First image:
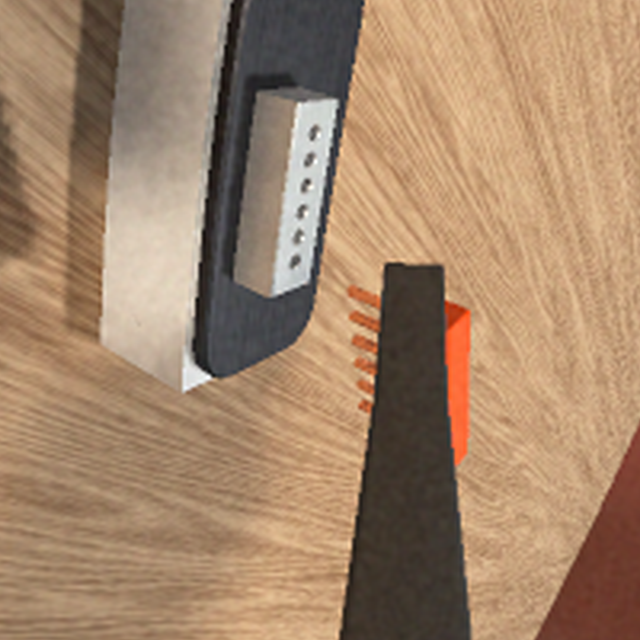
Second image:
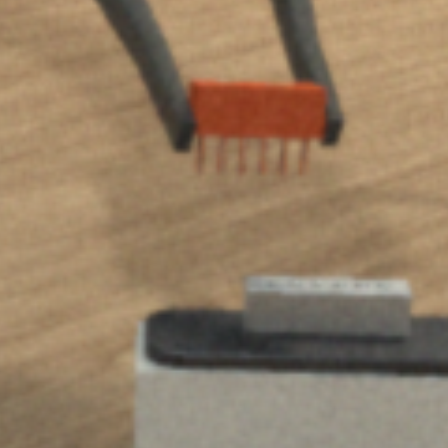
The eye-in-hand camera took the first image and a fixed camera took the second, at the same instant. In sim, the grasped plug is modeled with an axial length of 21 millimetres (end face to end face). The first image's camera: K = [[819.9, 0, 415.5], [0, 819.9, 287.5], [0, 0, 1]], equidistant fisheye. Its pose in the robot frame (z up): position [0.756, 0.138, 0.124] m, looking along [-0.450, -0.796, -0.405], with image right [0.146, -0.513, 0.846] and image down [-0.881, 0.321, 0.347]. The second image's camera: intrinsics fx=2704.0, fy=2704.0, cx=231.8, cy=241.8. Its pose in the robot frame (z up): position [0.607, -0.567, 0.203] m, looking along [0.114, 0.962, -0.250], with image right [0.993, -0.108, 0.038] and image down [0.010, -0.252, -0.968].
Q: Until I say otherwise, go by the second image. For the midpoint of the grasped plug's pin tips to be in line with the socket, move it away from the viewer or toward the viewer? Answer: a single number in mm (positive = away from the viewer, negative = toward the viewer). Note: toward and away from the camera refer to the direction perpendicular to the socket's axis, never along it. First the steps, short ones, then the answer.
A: The second image: leading end at (251, 174), socket at (328, 284)
The first image: leading end at (356, 350), socket at (304, 199)
Let g be the gap along the axis, d the offset away from the second image's camera, and s the offset to the right in the second image
s ≈ -18.8 mm
In the second image it looks 24.6 mm out along the axis: 0.96 g + 0.26 d = 24.6
In the first image it looks 17.2 mm out along the axis: 0.83 g - 0.52 d - 0.17 s = 17.2
Solving: g = 23.0 mm, d = 9.8 mm
=> -9.8
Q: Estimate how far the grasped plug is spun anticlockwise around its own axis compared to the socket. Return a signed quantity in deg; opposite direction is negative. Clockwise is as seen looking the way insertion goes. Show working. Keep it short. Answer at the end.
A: Across its leading end, its midline runs from (196, 172) to (305, 175)
Matched to the socket, that would run from (193, 170) to (309, 178)
So it's rolled about 18° anticlockwise
=> 18
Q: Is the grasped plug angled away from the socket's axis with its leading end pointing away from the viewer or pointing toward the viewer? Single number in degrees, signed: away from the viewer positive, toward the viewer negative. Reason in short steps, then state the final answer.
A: If it were straight, the grasped plug would be seen about 77° from end-on
It's seen about 82° from end-on
Its tail end leans 82 - 77 = 5° away from the viewer, so its leading end points toward the viewer
=> -5
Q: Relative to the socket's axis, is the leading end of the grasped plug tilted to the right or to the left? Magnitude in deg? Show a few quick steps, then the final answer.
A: Leading end at (251, 174)
20 mm back along its center line: (258, 88)
If it were straight, that would be at (254, 89)
The difference has a component of 3.4 px to the right
At about 4.36 px/mm, that's 3.4 / 4.36 = 0.8 mm
Its tail end leans asin(0.8 / 20) = 2° that way, so its leading end points to the left
=> left, 2 degrees
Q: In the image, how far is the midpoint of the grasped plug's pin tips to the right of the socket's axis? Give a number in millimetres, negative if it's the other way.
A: -18.8
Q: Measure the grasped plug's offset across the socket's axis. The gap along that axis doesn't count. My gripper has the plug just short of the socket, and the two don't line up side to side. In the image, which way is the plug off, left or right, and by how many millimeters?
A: Left, 18.8 mm
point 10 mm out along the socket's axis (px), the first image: (348, 215)
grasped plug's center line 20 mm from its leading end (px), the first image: (454, 396)
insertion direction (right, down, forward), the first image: [-0.85, -0.35, 0.40]
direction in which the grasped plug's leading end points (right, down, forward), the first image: [-0.81, -0.33, 0.48]
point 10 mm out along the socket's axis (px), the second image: (330, 242)
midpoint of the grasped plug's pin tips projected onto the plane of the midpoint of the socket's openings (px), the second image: (247, 270)
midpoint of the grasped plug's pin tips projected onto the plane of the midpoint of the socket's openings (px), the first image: (255, 302)
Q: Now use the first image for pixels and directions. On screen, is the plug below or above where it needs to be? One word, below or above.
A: below
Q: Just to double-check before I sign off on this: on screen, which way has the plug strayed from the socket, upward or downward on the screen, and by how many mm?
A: Downward, 21.1 mm
